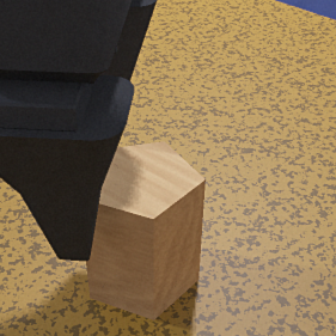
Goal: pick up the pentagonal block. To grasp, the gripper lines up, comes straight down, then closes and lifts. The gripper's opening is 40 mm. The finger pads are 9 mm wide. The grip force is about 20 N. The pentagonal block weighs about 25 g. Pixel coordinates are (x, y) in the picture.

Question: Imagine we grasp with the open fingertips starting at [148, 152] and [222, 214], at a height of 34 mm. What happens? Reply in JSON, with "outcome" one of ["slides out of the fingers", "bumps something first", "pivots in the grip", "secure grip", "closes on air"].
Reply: {"outcome": "secure grip"}
